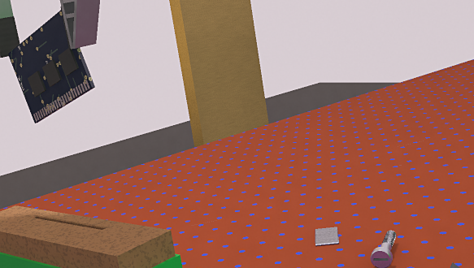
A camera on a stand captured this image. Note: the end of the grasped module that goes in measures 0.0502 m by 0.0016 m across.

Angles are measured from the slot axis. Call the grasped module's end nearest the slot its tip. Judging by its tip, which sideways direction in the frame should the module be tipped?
Left

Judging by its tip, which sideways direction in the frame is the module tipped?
Right

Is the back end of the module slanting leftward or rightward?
It slants leftward.

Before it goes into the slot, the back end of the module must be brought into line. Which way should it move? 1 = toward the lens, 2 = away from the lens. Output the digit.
1

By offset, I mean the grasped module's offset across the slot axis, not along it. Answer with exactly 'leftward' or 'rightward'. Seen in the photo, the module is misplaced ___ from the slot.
rightward

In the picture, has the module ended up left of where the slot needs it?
No

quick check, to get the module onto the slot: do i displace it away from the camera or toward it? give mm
toward the camera, 10.0 mm

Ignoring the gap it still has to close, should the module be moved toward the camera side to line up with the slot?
Yes
